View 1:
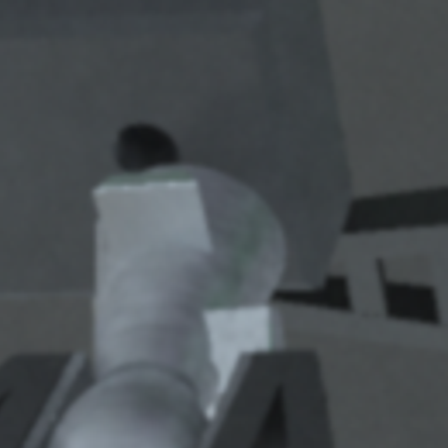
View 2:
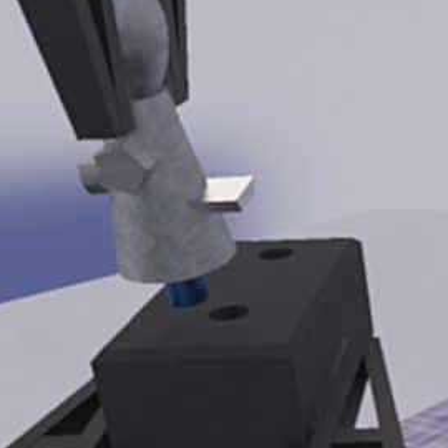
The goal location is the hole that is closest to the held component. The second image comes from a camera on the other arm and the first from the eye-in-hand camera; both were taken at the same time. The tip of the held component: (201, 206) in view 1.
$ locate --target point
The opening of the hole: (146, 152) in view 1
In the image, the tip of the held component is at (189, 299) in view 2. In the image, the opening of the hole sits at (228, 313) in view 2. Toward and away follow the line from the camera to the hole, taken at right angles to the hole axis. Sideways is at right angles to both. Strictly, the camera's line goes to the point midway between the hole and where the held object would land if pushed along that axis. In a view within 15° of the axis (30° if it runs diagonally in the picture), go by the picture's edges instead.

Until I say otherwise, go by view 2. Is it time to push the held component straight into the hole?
Not yet. Swing the held component's back end 3 deg right and 4 deg away from the camera, pivoting on its tip. Shift the held component 4.1 mm right and 3.2 mm away from the camera. Then push it straight in.
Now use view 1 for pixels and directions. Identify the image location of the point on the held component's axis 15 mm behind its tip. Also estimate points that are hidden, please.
(172, 318)
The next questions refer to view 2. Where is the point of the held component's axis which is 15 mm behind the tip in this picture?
(156, 180)
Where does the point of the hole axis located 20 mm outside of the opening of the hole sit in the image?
(197, 154)
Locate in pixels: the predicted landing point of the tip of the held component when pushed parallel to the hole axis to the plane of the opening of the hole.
(195, 328)
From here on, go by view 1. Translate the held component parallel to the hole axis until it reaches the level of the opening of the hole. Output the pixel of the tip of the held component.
(213, 180)
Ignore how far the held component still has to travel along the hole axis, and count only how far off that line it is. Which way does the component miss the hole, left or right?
right
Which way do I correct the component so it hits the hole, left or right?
left
